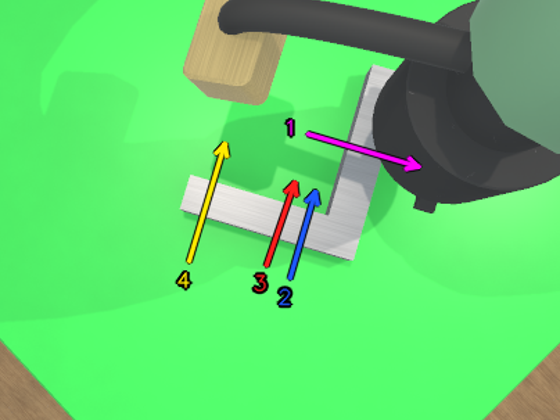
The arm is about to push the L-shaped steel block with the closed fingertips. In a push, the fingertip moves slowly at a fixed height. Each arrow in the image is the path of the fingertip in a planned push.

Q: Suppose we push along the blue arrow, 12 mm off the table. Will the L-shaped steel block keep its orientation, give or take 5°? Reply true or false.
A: true
